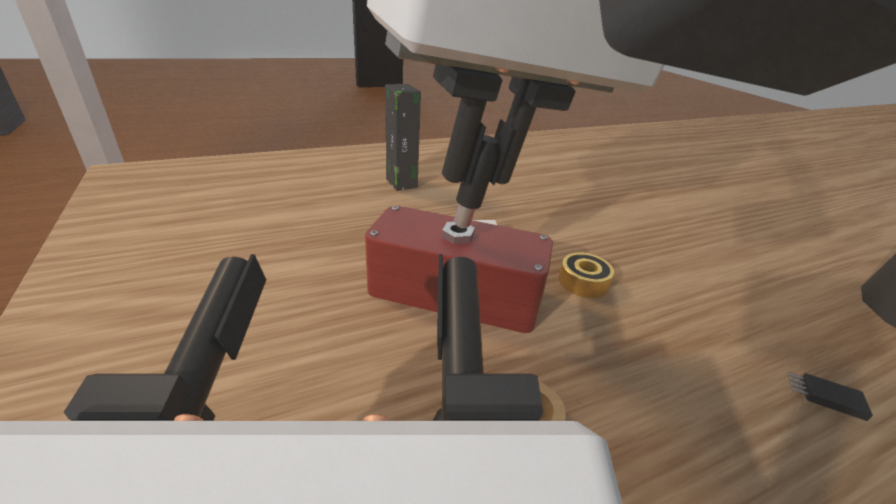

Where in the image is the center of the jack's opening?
(458, 228)
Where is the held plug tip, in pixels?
(461, 224)
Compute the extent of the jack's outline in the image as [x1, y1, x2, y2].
[450, 224, 467, 233]
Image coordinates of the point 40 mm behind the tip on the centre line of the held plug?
(483, 155)
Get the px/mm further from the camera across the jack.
0.9
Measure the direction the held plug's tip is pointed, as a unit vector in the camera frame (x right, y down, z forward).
[-0.24, 0.79, 0.57]
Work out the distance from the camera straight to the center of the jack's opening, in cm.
23.3 cm
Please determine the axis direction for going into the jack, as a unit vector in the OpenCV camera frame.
[-0.07, 0.83, 0.55]
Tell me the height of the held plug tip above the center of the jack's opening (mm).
6.0 mm
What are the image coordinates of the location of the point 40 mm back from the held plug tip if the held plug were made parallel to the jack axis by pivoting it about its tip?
(468, 151)
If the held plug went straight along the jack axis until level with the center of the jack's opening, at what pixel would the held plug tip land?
(460, 234)
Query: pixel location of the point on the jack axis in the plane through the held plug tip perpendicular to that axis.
(459, 219)
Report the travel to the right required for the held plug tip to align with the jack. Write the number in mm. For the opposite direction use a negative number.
-1.3
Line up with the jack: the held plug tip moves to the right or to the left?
left
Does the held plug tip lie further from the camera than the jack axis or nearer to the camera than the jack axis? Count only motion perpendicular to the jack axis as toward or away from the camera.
nearer
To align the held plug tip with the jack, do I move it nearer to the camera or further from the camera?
further
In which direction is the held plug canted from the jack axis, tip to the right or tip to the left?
left
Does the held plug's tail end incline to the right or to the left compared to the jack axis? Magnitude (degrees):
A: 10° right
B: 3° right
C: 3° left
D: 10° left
A
